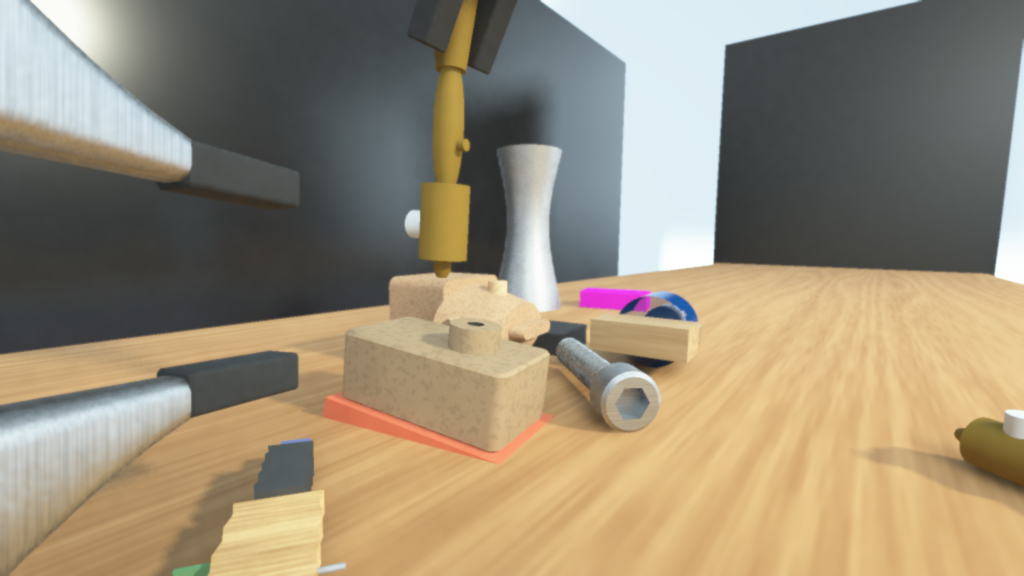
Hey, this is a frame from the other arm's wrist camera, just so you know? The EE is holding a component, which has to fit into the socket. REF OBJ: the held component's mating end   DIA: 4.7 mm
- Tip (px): [441, 277]
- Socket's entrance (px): [475, 324]
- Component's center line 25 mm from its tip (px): [445, 181]
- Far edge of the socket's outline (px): [475, 321]
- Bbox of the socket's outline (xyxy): [467, 321, 484, 326]
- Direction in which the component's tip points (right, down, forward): [-0.06, 0.99, 0.13]
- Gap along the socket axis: 14.7 mm
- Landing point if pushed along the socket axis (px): [437, 330]
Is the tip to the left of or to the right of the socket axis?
Left
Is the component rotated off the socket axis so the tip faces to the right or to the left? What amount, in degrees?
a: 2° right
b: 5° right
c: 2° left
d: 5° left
a
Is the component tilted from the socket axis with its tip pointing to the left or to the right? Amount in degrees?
2° right
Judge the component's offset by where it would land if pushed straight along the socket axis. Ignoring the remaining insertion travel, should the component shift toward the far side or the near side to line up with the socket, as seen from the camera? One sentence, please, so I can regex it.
It should shift toward the far side.
